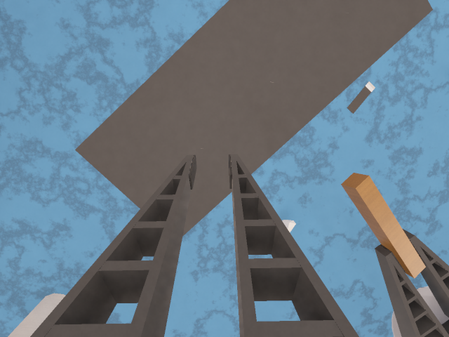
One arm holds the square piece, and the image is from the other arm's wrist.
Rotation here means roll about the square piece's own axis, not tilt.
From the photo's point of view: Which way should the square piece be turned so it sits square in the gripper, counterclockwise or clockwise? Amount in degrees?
8° clockwise
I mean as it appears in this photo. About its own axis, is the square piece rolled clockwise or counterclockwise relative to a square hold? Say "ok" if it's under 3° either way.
Counterclockwise
